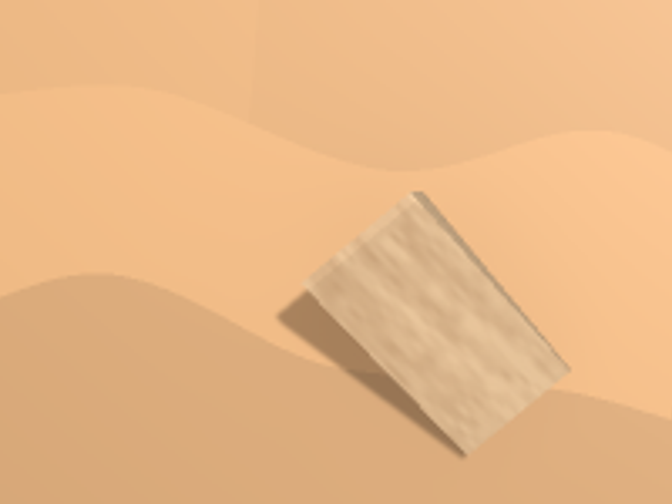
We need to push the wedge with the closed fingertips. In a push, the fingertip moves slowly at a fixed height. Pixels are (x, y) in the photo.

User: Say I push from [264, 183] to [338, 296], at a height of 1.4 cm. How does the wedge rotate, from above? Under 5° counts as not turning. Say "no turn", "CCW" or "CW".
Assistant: CCW

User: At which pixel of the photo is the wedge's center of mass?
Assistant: [423, 303]
